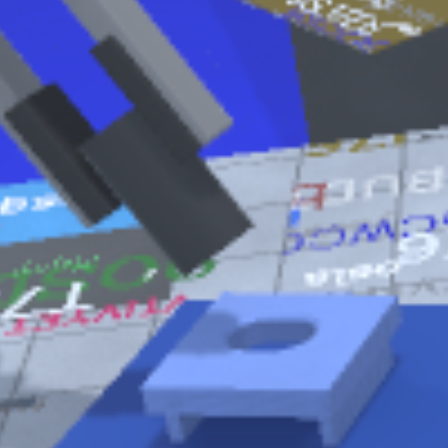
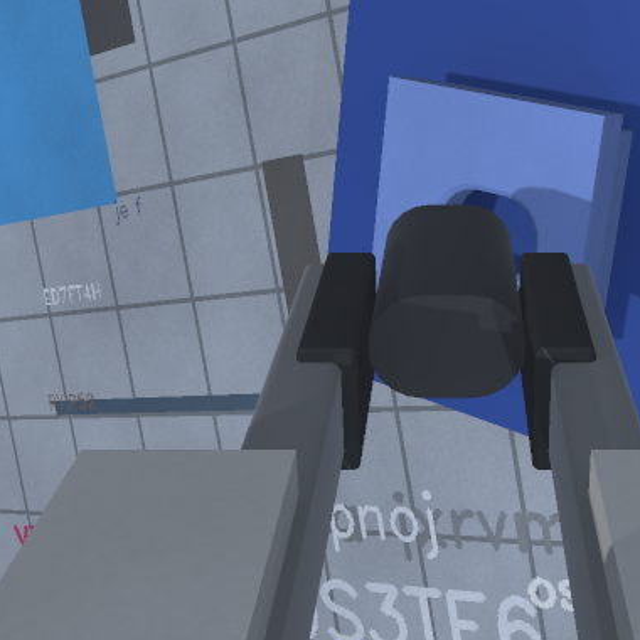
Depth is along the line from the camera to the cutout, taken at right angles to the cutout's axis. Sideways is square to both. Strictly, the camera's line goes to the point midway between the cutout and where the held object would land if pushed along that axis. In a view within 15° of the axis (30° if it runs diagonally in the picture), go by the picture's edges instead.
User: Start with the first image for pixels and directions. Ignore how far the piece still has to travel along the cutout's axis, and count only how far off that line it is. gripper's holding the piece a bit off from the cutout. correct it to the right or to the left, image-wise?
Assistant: to the right

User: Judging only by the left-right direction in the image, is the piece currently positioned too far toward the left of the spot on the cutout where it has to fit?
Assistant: Yes

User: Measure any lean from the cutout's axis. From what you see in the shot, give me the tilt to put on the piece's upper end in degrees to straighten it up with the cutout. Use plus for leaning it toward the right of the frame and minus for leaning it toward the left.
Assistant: 26°

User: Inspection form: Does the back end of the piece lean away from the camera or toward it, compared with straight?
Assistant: The back end leans 24° away from the camera.

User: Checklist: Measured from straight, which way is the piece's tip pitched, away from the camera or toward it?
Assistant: The tip is pitched 24° toward the camera.

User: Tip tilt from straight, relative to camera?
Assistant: 24° toward the camera.
